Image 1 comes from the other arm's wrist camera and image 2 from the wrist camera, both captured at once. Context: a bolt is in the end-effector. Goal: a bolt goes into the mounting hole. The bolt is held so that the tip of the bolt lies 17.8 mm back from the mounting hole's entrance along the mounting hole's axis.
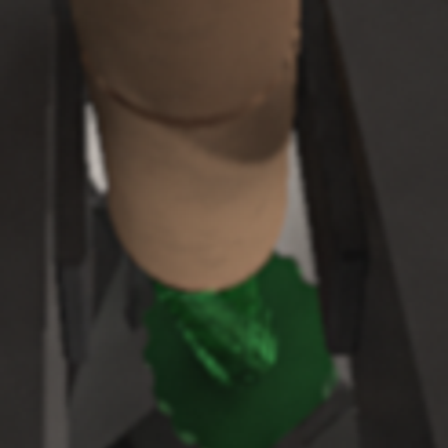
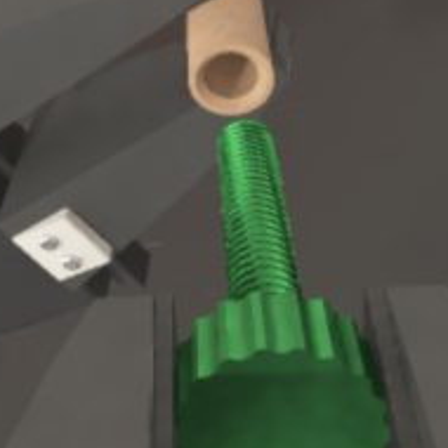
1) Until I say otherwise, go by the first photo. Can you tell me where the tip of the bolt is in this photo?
(187, 240)
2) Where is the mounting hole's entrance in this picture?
(196, 187)
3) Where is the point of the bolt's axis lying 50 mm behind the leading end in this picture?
(237, 341)
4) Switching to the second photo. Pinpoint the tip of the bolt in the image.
(246, 142)
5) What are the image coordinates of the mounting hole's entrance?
(231, 80)
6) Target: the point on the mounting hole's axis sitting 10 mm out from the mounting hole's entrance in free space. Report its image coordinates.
(234, 113)
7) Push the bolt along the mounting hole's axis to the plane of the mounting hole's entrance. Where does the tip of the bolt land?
(239, 81)
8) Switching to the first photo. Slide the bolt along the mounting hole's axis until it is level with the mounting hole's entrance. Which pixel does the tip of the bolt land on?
(182, 175)
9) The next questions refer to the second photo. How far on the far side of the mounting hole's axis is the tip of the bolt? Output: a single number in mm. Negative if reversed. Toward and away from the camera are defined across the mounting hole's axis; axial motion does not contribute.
1
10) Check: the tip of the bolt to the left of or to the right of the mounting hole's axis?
Right
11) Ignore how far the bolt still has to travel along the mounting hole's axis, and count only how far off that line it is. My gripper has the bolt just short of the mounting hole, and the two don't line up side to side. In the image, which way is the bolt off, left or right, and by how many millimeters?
Right, 2 mm
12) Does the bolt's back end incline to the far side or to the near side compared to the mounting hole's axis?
Near side
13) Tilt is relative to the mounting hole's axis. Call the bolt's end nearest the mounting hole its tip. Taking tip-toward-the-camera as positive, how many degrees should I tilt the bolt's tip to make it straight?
7 degrees
